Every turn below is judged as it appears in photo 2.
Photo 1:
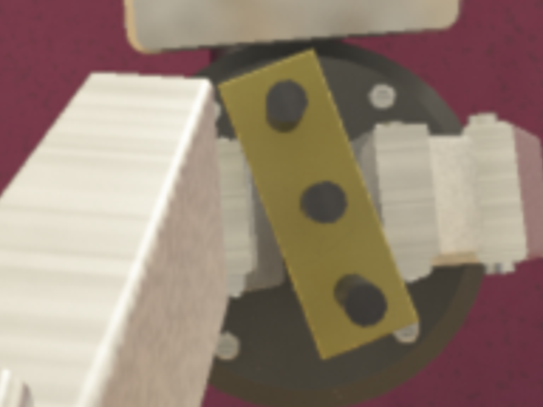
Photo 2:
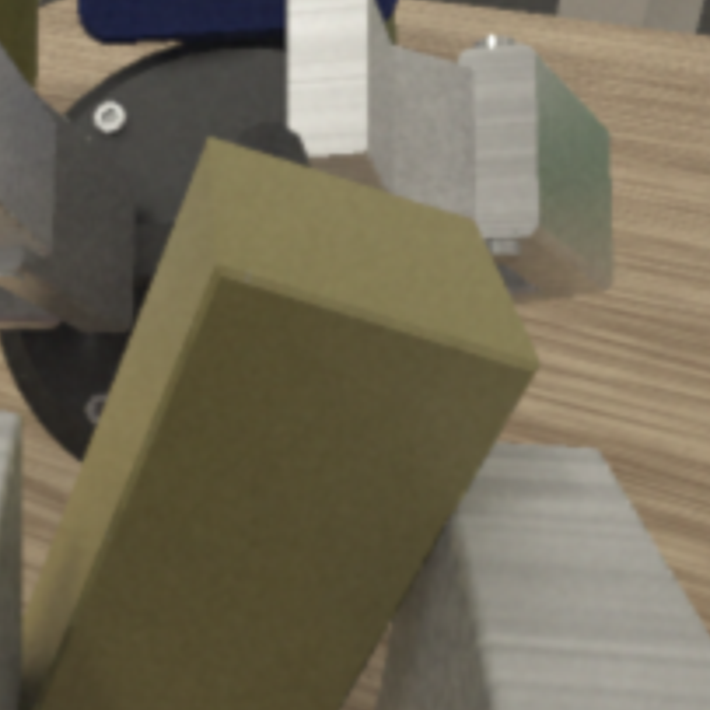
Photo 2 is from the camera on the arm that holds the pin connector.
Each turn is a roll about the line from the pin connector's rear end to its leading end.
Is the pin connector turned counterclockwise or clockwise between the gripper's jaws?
Clockwise

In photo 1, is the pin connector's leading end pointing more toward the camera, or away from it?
Toward

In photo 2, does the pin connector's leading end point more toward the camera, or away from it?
Away

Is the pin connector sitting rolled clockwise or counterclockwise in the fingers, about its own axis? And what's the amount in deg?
Clockwise, 16.0°
